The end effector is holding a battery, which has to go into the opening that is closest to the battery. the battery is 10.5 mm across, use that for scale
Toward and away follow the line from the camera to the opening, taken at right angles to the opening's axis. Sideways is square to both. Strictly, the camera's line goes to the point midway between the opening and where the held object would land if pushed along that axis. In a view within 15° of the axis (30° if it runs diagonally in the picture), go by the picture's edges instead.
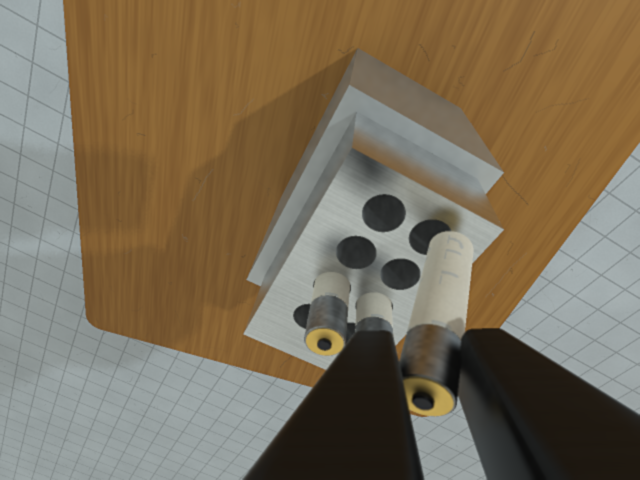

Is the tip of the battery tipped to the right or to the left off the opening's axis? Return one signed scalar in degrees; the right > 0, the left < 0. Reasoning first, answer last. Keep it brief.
Tip at x=451, y=248
30 mm back along its center line: x=434, y=336
If it were straight, that would be at x=476, y=338
The difference has a component of 40.3 px to the left
At about 5.49 px/mm, that's 40.3 / 5.49 = 7.3 mm
Its back end leans asin(7.3 / 30) = 14° that way, so its tip points to the right
Final answer: 14
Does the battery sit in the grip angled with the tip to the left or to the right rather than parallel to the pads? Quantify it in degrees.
19 degrees right
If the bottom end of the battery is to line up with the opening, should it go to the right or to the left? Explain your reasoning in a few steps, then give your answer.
Tip at x=451, y=248, opening at x=430, y=237
Gap along the axis ≈ 6.0 mm
Pushed straight in, it lands at x=447, y=235
Its miss has a component of 17.0 px to the right
Scale that way ≈ 3.98 px/mm
Offset = 17.0 / 3.98 = 4.3 mm
Final answer: left
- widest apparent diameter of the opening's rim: 44 px
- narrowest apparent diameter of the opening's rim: 35 px
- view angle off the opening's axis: 33 degrees
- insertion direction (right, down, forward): [0.11, -0.54, 0.83]
